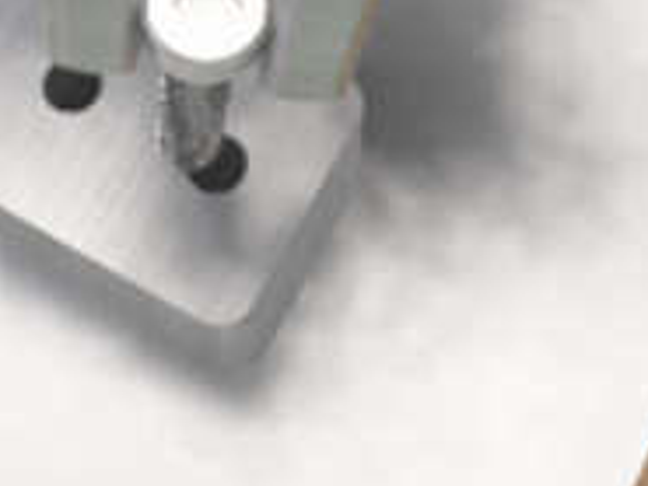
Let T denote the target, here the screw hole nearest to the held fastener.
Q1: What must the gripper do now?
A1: Tilt the held fastener's upper end 6 degrees to the left and 5 degrees further from the camera, pivoting on its tip. Move the held fastener 2 mm to the right and 3 mm nearer to the camera. Then push it straight in.
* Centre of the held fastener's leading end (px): (188, 142)
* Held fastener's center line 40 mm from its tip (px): (206, 11)
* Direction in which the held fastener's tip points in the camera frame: [-0.07, 0.32, 0.95]
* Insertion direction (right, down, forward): [0.06, 0.37, 0.93]
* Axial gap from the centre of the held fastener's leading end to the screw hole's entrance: 1 mm
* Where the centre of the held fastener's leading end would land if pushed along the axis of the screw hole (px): (190, 146)
